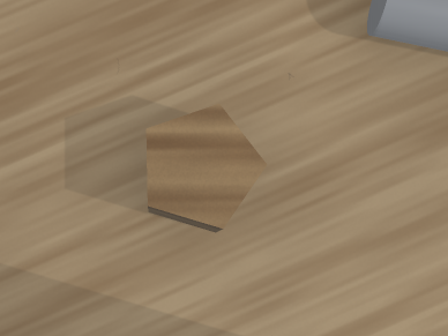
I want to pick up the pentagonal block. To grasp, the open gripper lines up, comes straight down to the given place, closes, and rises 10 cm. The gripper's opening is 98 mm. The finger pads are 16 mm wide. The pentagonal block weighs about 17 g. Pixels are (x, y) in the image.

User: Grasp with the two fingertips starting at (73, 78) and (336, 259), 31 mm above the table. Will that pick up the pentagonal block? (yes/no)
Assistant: no
